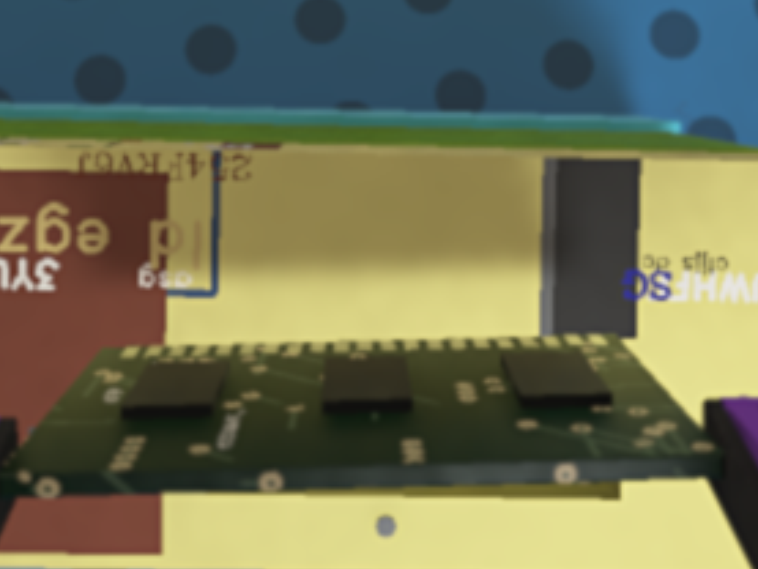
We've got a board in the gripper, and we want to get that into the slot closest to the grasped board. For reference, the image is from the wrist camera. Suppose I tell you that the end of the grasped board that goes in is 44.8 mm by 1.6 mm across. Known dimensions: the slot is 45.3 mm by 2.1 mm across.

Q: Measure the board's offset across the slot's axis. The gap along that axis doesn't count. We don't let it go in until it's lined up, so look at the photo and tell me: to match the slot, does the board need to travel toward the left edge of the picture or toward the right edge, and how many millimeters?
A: Toward the right edge, 3 mm

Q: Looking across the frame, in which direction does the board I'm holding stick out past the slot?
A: To the left.

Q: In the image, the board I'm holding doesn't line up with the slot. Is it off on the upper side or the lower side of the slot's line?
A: upper

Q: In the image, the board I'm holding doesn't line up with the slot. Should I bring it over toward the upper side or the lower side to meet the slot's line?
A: lower

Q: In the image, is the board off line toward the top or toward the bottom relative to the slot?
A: Toward the top

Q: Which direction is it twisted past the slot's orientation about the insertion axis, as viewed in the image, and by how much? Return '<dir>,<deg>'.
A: counterclockwise,2.5

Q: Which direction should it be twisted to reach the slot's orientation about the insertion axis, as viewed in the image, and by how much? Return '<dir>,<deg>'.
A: clockwise,2.5

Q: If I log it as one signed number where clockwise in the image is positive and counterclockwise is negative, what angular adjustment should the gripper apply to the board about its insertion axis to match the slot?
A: 2.5°
